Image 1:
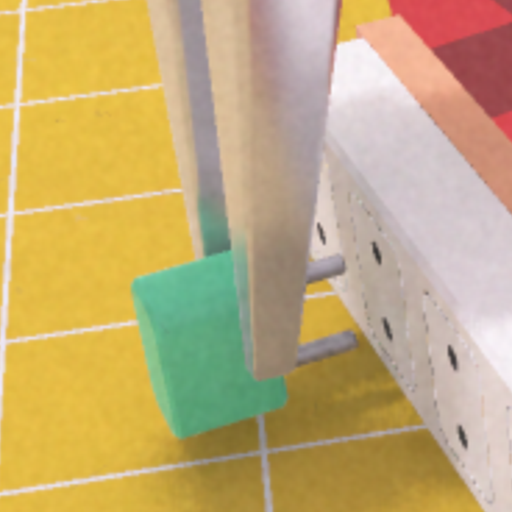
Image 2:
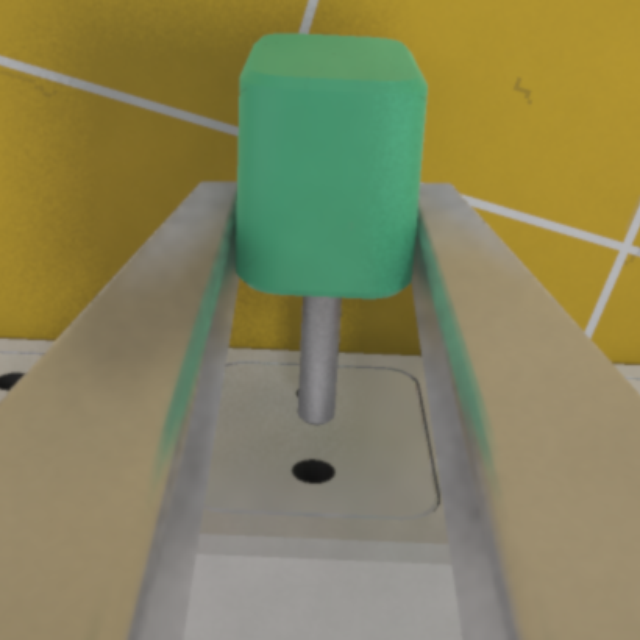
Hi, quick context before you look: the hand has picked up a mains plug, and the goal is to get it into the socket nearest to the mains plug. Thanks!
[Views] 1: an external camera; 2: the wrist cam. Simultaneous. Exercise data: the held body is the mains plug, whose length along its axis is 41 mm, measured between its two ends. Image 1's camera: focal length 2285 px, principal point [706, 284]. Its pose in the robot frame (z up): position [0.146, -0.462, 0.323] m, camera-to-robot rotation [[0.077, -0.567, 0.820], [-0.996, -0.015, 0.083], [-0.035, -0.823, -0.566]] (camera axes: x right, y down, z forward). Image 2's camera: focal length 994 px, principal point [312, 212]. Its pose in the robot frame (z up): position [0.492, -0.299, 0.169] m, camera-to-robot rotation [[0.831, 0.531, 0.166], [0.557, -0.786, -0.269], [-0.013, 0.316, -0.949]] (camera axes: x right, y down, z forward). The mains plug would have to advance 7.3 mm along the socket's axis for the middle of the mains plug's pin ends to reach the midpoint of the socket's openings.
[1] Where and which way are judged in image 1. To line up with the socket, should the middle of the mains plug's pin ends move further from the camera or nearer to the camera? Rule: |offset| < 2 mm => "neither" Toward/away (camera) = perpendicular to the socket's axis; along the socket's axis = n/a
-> neither

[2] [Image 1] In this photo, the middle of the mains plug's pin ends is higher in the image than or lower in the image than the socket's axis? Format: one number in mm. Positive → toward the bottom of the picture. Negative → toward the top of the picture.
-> 0.0

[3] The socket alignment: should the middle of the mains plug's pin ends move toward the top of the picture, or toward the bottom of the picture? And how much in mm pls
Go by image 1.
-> 0.0 mm
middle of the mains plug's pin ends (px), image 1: [349, 301]
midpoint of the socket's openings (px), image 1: [382, 291]
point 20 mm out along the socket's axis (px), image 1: [290, 319]
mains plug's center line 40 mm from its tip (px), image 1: [159, 358]
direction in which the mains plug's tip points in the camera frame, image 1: [0.89, -0.28, 0.35]
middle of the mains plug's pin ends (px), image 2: [316, 379]
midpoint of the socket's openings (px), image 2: [314, 429]
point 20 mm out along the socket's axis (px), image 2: [320, 286]
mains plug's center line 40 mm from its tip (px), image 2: [332, 66]
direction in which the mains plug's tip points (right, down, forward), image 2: [-0.05, 0.95, 0.31]
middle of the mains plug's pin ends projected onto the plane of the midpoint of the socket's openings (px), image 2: [314, 429]
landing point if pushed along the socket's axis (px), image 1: [382, 291]
